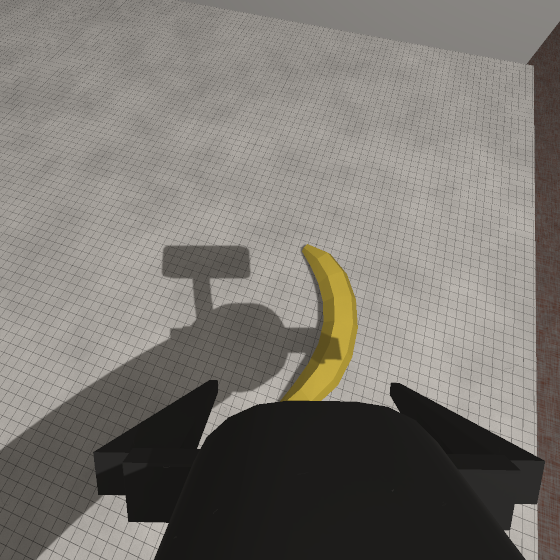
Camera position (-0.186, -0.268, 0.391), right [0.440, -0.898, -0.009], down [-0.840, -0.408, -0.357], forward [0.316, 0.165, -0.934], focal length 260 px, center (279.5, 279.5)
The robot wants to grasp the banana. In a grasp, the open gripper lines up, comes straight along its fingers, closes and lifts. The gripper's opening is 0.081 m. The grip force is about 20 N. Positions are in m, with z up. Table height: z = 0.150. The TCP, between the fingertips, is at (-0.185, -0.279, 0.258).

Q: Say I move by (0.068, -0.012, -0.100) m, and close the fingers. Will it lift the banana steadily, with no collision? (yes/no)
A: yes
